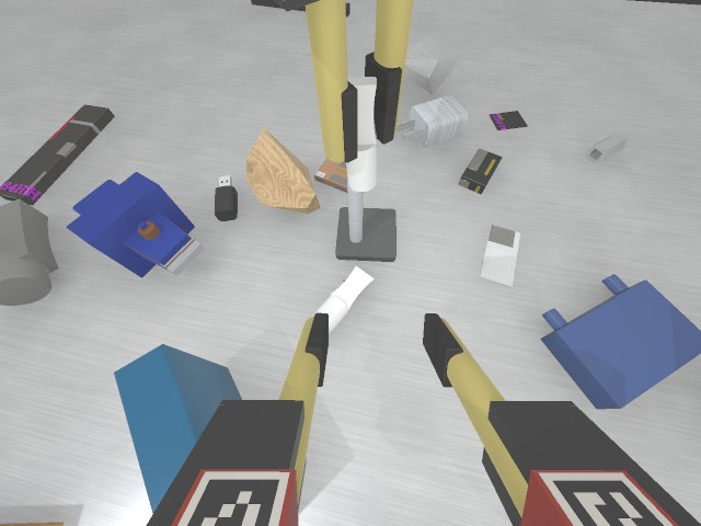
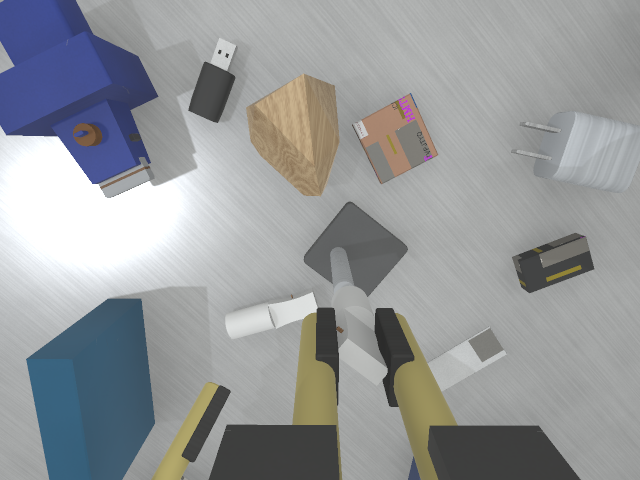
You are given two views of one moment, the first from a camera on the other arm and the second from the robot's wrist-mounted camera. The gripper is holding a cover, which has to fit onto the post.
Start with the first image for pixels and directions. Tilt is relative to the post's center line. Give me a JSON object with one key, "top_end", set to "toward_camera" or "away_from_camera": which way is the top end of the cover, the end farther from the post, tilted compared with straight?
{"top_end": "away_from_camera"}
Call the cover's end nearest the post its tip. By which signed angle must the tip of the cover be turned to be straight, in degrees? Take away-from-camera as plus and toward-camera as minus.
+4°
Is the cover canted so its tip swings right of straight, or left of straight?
Right
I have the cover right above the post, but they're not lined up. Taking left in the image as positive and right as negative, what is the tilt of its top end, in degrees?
3°
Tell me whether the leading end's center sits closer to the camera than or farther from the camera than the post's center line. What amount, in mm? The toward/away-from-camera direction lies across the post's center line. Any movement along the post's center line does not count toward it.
2 mm closer
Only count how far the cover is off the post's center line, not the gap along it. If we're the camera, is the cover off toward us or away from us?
toward us
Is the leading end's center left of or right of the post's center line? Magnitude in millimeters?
4 mm right
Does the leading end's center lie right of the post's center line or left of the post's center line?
right
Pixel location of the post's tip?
[355, 183]
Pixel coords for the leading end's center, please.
[362, 181]
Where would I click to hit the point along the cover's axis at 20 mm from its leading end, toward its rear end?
[360, 148]
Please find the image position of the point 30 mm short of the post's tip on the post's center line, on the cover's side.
[354, 133]
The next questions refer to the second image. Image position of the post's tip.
[344, 291]
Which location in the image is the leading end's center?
[349, 303]
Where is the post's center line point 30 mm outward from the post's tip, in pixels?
[350, 326]
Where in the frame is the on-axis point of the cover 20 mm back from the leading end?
[353, 322]
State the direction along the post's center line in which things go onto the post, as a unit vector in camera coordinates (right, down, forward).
[0.00, -0.24, 0.97]
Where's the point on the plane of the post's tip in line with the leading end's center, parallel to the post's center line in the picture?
[349, 300]
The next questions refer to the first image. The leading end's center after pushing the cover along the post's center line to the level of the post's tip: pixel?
[362, 186]
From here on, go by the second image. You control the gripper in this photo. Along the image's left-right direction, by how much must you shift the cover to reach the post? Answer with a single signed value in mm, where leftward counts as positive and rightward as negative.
+1 mm
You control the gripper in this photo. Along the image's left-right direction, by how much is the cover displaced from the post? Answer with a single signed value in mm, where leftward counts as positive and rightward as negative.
-1 mm
